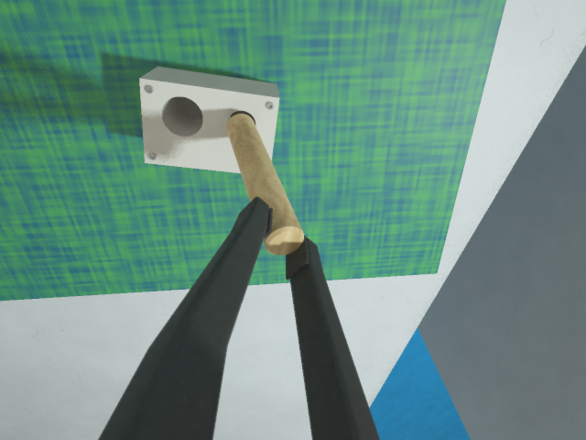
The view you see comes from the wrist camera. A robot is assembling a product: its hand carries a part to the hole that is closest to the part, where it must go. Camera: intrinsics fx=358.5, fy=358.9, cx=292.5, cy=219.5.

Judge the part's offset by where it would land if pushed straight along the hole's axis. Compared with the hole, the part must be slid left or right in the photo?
Right
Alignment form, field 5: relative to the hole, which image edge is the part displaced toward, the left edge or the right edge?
Left edge
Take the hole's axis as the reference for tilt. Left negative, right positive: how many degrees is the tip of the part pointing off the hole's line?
-15°
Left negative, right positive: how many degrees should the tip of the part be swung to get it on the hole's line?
15°
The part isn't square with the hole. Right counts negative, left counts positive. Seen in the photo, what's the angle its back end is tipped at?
-15°
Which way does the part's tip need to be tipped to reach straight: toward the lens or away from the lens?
Away from the lens, by 9°.
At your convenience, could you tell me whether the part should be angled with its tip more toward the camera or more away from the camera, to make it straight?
Away
